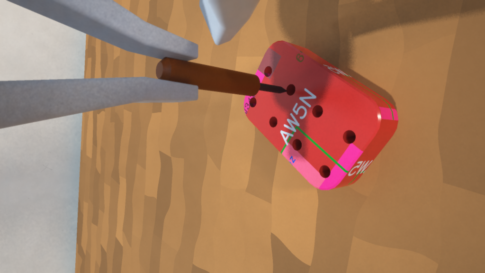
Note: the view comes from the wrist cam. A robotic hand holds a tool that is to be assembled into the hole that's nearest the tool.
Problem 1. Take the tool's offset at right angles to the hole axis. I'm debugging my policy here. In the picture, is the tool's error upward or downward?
Downward
